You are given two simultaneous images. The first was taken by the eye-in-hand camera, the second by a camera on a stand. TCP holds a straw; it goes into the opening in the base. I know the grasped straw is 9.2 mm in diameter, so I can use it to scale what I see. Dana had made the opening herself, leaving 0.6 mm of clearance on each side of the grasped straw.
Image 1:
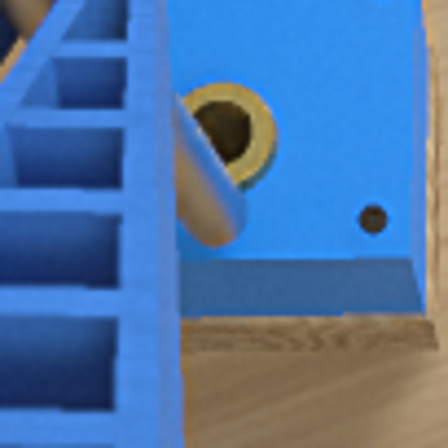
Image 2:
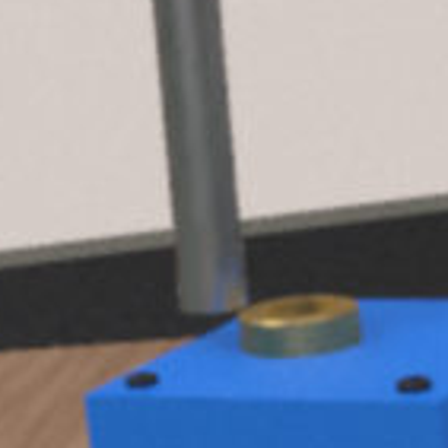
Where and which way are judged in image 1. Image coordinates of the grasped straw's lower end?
(216, 215)

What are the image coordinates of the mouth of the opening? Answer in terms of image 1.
(218, 133)

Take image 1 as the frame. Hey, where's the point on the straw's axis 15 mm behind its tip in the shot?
(194, 184)

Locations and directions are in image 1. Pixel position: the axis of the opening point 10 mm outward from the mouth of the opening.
(204, 110)

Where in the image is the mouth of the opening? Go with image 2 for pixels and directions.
(298, 308)

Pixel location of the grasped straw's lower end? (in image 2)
(213, 306)

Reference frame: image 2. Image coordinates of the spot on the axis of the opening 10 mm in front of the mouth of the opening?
(291, 235)

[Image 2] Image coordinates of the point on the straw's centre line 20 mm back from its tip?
(200, 161)

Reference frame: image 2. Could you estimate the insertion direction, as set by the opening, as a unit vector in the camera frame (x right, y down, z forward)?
[0.10, 0.99, 0.14]

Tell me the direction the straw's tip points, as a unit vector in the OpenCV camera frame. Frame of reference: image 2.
[0.09, 0.99, 0.14]

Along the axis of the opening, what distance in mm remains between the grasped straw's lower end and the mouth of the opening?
0.5 mm

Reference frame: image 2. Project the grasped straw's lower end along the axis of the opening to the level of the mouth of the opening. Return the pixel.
(214, 309)

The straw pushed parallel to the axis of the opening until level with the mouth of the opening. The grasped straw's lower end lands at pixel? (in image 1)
(217, 215)

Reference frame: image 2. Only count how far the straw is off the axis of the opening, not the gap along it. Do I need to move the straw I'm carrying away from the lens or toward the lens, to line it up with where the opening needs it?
I need to move it toward the lens.

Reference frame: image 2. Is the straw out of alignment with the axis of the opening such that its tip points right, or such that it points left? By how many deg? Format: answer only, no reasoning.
1 degree left

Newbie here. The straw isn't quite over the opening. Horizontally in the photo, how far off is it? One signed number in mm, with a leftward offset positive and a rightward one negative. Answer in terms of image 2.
+11.3 mm
